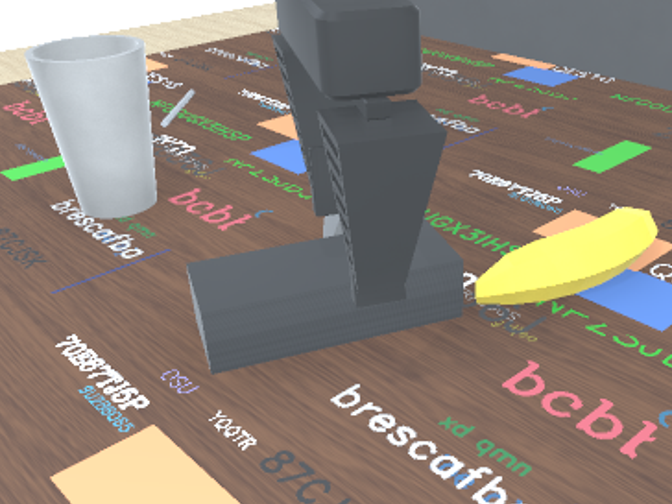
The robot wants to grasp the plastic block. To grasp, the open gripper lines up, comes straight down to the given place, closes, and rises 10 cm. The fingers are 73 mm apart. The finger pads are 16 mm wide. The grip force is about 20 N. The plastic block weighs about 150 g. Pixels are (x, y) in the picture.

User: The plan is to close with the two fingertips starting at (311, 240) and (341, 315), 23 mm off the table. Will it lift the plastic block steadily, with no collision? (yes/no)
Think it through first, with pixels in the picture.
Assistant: Way in: clear.
The fingers overlap it by 8 mm from their tips.
Width at the pads: 47 mm
Once gripped, the pads press on it about 5° from head-on.
Weight: about 150 g
Center of mass: (327, 290), 0 mm horizontally from the middle of where it's gripped
The pads can hold that.
Answer: yes
